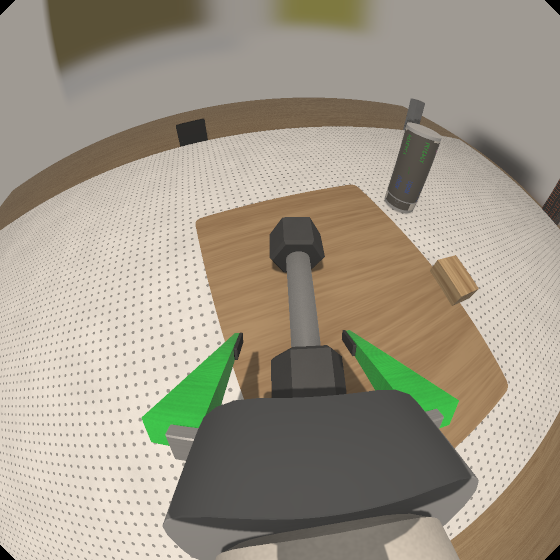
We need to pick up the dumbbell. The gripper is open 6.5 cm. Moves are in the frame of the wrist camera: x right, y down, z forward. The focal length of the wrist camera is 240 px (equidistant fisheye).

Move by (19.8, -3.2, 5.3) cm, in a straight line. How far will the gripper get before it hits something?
All the way
